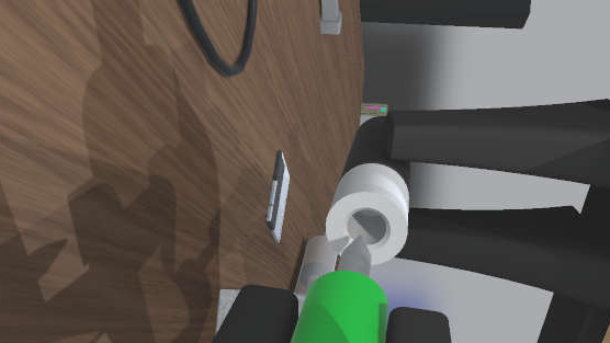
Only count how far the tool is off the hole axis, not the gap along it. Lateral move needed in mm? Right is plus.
0.7 mm

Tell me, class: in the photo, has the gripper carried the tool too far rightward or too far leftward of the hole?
It has carried it too far leftward.
